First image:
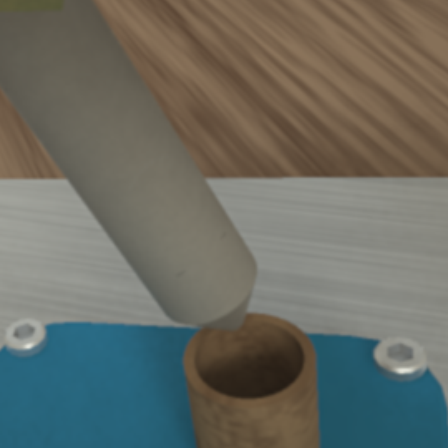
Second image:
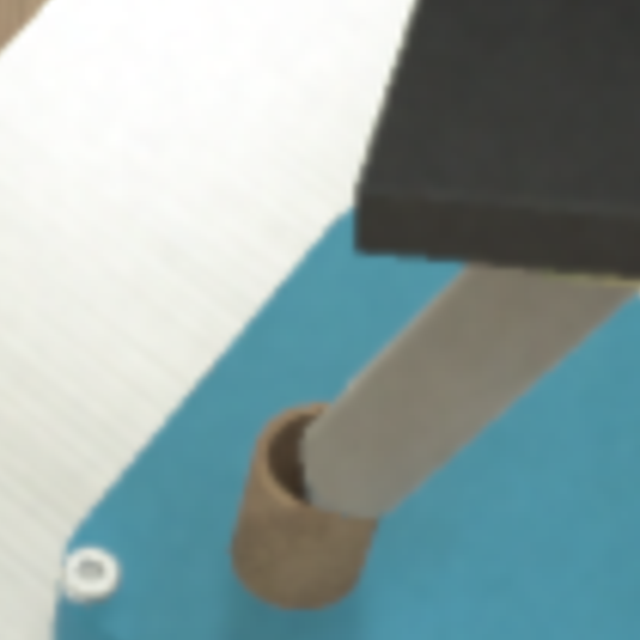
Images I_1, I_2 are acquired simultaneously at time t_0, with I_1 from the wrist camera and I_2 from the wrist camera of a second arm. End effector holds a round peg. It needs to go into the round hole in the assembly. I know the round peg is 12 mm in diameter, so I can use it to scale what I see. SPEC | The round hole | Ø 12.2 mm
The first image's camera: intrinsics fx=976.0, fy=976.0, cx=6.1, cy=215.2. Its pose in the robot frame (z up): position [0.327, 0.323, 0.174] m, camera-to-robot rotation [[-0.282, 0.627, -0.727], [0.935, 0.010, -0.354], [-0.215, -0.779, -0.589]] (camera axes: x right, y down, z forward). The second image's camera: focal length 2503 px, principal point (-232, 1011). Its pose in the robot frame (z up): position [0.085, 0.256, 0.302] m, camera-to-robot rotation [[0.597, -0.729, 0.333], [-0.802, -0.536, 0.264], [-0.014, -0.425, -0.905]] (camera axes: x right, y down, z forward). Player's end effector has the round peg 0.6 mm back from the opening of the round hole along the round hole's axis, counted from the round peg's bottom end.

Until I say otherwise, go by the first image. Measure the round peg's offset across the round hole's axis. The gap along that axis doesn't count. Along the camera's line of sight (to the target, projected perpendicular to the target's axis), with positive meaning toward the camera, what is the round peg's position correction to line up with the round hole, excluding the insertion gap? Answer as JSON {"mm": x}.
{"mm": 5.3}

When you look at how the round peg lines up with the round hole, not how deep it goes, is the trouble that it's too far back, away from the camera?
Yes

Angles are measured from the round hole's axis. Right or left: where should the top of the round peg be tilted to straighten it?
right

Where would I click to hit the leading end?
(234, 322)

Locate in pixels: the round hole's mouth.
(248, 358)

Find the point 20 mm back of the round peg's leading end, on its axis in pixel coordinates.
(156, 207)

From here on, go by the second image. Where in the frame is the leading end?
(318, 498)

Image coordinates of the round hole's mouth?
(325, 459)

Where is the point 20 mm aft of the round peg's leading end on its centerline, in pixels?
(424, 398)

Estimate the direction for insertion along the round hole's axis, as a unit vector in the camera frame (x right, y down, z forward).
[0.01, 0.43, 0.91]

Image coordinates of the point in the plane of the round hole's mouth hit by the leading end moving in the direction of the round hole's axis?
(317, 501)

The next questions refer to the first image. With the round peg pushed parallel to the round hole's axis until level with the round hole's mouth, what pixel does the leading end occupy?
(234, 326)

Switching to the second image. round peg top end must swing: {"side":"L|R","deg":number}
{"side":"L","deg":20}

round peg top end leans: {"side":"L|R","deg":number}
{"side":"R","deg":20}
